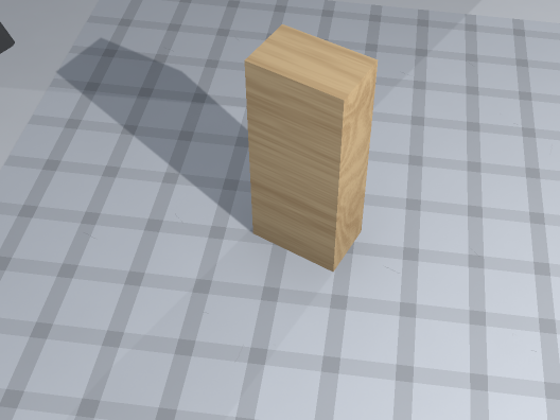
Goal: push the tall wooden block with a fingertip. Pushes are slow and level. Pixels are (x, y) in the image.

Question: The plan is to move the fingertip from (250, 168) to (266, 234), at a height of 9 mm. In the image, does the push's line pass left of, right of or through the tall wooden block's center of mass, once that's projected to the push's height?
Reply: Left of it

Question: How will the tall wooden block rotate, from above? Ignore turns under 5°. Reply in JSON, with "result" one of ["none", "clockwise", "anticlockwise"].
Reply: {"result": "anticlockwise"}
